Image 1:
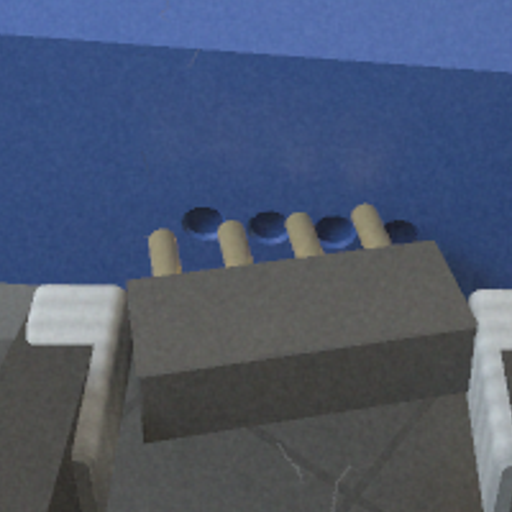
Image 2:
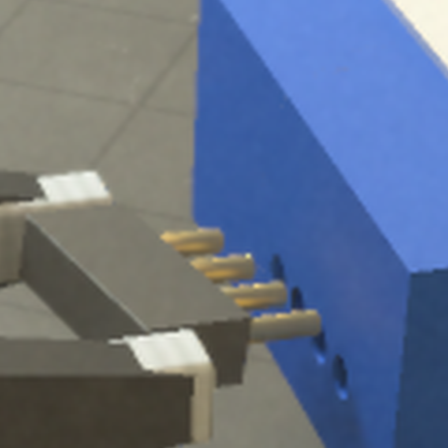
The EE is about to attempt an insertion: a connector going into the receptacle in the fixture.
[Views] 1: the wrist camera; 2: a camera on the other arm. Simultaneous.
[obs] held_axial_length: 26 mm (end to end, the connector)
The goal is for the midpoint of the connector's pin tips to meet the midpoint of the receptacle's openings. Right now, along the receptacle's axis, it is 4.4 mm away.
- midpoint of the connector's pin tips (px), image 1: [264, 227]
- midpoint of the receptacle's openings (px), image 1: [301, 230]
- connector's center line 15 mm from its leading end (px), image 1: [289, 309]
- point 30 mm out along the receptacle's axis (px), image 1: [299, 437]
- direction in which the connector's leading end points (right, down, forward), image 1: [-0.21, -0.49, 0.85]
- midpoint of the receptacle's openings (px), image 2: [308, 324]
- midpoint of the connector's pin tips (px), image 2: [264, 280]
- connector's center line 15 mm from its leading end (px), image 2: [160, 292]
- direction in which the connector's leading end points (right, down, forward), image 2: [0.90, -0.11, 0.42]
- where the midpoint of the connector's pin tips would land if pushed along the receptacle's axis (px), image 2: [298, 276]
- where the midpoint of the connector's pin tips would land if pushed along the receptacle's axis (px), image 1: [266, 202]
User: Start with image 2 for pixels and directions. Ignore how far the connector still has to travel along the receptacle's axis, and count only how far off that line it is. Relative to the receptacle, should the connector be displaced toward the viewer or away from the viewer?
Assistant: Toward the viewer
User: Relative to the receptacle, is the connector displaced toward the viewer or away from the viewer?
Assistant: Away from the viewer
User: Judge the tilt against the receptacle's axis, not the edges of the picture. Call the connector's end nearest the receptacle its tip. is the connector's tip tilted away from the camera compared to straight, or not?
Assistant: yes
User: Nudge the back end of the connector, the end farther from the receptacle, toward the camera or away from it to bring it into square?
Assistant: Away from it
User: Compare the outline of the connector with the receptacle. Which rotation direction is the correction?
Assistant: Clockwise
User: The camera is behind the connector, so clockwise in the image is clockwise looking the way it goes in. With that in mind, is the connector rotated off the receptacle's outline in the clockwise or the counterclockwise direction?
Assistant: It's rotated off in the counterclockwise direction.
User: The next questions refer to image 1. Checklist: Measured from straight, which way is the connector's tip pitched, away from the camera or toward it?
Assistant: The tip is pitched 8.1° away from the camera.
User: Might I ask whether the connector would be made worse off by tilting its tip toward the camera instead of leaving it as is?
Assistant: No
